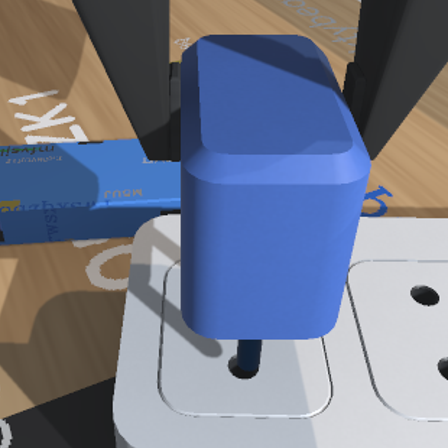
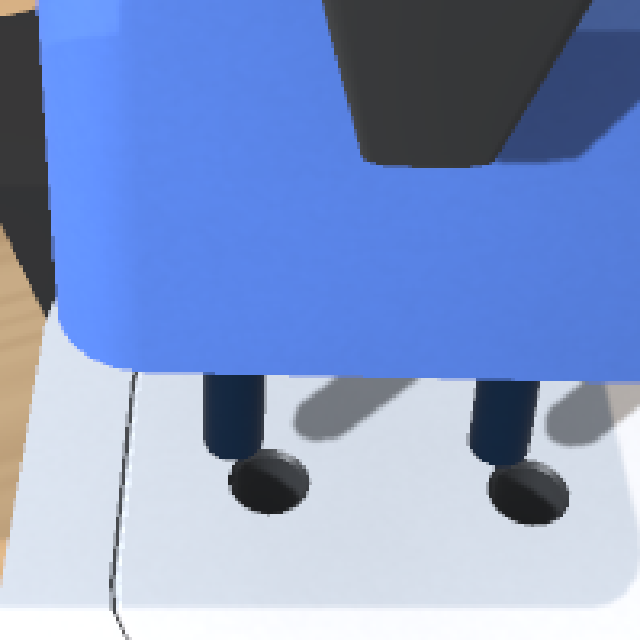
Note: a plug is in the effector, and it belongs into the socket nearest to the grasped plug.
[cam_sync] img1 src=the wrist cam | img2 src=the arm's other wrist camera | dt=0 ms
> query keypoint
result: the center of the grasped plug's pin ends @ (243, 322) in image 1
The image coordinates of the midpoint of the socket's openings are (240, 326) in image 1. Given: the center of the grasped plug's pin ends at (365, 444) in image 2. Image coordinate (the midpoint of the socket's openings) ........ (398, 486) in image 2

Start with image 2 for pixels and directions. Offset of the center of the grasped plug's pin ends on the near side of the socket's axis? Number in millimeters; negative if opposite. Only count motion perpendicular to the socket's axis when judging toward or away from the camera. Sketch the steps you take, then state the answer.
Image 2: bottom at (365, 444), socket at (398, 486)
Image 1: bottom at (243, 322), socket at (240, 326)
Let g be the gap along the axis, d the offset away from image 2's camera, and s the offset to the right in image 2
s ≈ -2.7 mm
In image 2 it looks 2.5 mm out along the axis: 0.63 g + 0.77 d + 0.01 s = 2.5
In image 1 it looks 0.5 mm across the axis (right is positive): -1.0 d = 0.5
Solving: g = 4.6 mm, d = -0.5 mm
=> 0.5
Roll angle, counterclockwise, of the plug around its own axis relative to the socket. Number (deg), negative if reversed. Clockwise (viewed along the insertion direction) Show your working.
Across its bottom, its midline runs from (203, 441) to (526, 448)
Matched to the socket, that would run from (204, 438) to (527, 451)
So it's rolled about 1° counterclockwise
=> 1
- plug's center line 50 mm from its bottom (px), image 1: (263, 99)
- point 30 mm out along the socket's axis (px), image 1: (250, 214)
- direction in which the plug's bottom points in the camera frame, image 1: [0.00, 0.81, 0.59]
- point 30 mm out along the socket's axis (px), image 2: (432, 176)
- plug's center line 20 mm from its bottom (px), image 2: (383, 239)
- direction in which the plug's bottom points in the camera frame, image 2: [0.00, 0.81, 0.59]
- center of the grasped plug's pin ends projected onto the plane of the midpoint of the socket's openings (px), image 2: (361, 487)
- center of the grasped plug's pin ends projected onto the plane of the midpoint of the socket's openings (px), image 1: (242, 337)
